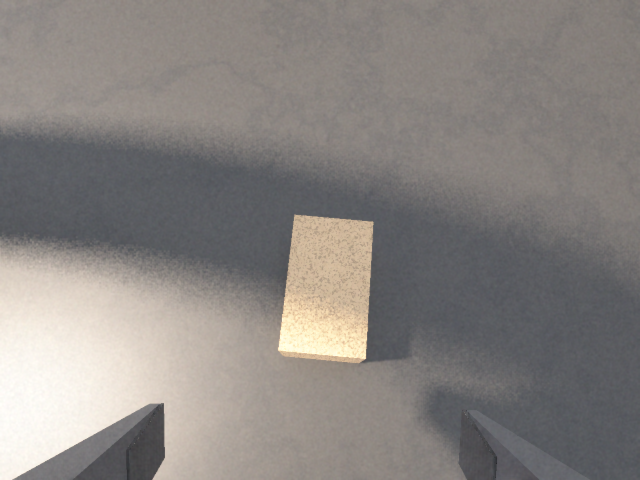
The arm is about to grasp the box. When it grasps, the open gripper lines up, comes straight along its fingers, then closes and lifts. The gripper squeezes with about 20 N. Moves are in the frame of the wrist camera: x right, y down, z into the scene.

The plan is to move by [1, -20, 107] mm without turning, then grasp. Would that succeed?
Yes

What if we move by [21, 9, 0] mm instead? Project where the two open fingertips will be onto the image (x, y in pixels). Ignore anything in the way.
[240, 461] and [535, 467]

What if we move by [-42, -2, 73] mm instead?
[126, 356] and [312, 360]

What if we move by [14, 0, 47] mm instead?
[243, 378] and [458, 382]

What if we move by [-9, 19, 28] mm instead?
[165, 449] and [406, 454]

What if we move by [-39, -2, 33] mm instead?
[86, 385] and [320, 389]

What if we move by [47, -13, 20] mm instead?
[331, 364] and [584, 369]

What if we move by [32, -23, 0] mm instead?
[280, 347] and [575, 353]

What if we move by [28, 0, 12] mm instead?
[269, 414] and [538, 419]
